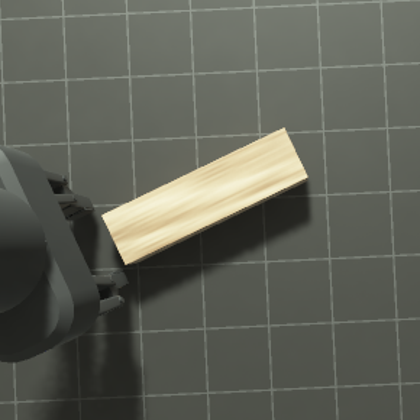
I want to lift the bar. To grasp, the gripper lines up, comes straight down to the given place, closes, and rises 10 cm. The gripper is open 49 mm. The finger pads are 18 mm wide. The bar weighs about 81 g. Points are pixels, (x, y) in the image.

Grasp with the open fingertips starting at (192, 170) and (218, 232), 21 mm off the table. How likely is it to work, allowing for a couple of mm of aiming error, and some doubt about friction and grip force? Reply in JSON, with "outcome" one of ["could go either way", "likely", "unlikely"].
{"outcome": "could go either way"}
